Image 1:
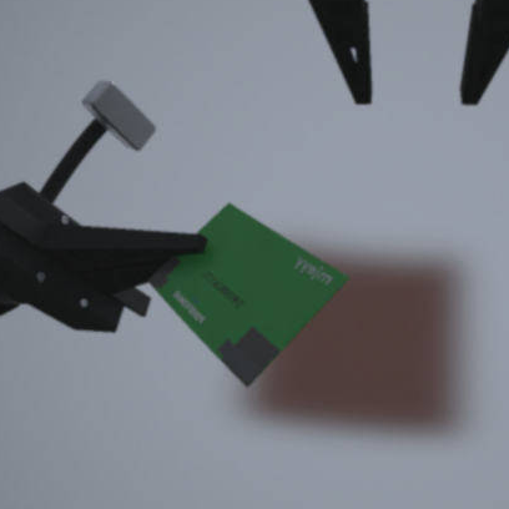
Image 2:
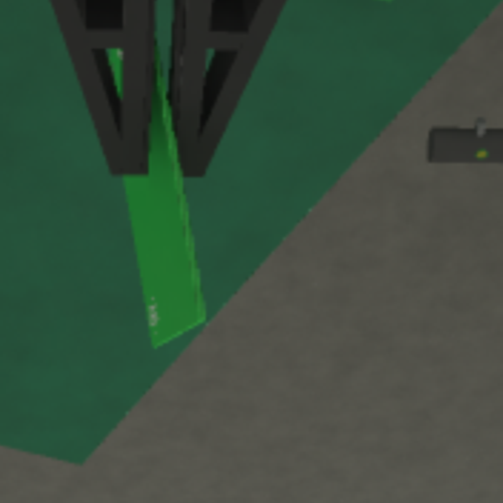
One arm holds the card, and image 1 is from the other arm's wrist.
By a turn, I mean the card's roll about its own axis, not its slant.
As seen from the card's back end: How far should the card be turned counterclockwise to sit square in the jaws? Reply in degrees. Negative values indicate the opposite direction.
-10
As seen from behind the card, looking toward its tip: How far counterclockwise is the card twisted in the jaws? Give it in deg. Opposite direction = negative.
+10
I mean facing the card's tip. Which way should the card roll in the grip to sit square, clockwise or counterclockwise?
Counterclockwise
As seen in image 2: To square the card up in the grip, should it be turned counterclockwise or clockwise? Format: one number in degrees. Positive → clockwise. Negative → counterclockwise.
+10
